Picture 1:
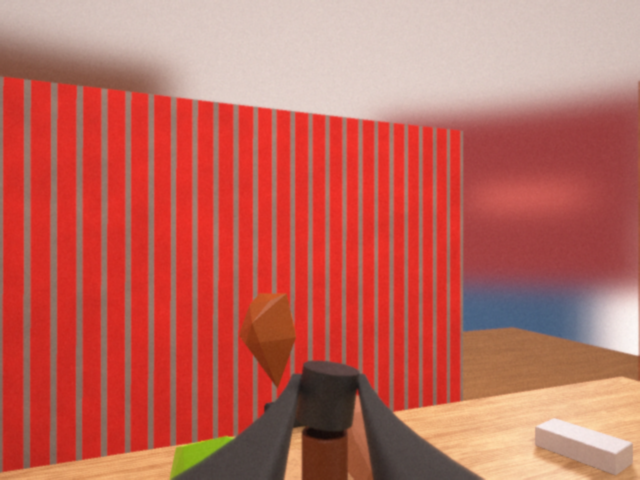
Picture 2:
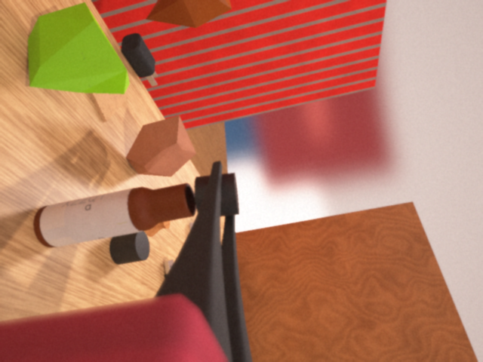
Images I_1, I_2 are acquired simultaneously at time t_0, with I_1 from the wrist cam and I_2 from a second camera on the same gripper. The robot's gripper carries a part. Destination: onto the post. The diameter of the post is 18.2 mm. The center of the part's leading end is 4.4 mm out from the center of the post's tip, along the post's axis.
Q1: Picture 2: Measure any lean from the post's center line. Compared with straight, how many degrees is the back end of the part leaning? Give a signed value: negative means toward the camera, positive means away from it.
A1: +7°
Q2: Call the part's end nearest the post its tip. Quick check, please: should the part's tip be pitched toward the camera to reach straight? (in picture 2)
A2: No
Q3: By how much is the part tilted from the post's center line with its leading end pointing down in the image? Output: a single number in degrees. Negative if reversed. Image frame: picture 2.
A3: -5
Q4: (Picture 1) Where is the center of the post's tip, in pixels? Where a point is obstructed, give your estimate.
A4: (324, 431)
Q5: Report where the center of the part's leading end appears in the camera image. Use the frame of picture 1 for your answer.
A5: (324, 420)
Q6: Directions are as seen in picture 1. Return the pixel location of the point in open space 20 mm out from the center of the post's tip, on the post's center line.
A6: (324, 380)
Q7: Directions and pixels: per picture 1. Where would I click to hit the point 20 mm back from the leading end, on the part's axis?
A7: (331, 368)
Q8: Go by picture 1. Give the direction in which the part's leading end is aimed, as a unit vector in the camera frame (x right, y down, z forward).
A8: [-0.13, 0.99, -0.05]
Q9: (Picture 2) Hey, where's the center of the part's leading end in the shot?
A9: (198, 197)
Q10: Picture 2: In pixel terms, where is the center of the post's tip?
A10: (190, 199)
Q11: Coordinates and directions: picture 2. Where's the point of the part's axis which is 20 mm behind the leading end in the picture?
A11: (236, 193)
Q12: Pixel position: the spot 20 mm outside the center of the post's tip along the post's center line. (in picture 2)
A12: (227, 192)
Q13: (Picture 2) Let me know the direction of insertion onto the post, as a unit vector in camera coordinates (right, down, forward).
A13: [-0.97, 0.19, 0.14]
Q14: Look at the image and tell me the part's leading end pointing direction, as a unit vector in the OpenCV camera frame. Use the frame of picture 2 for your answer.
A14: [-0.99, 0.11, 0.03]
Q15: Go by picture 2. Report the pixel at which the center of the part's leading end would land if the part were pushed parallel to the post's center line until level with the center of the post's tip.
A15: (190, 199)
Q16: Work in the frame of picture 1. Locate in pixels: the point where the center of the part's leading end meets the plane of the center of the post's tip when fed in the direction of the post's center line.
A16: (324, 431)
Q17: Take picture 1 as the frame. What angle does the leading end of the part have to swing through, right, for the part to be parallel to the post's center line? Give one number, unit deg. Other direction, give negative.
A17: 8
